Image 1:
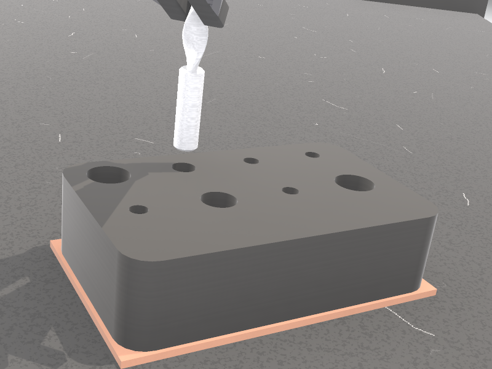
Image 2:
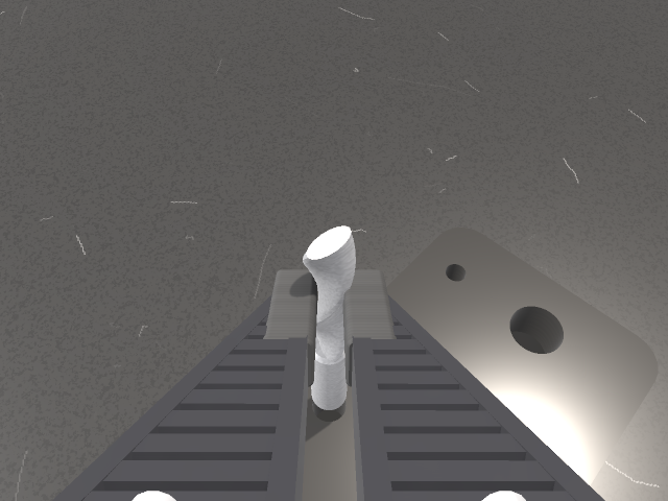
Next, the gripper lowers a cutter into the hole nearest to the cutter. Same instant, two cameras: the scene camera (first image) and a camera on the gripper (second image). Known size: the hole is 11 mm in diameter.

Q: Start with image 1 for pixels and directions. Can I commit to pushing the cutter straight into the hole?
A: Yes. It's lined up and straight, so push it straight in.
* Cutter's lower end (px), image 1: (185, 147)
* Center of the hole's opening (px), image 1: (183, 167)
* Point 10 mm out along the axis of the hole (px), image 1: (185, 146)
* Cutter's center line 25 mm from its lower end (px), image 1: (190, 93)
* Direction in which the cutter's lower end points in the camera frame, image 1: [-0.11, 0.91, 0.39]
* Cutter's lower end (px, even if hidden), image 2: (329, 394)
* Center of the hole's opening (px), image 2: (329, 405)
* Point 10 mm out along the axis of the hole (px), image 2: (329, 393)
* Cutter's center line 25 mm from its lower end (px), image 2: (329, 361)
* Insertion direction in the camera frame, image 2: [-0.01, 0.57, 0.82]
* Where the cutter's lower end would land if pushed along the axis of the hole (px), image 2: (329, 404)
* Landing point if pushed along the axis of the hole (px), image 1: (183, 167)
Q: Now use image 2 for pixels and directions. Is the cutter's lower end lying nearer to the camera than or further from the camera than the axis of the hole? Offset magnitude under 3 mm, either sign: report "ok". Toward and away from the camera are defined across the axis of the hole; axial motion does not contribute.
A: ok
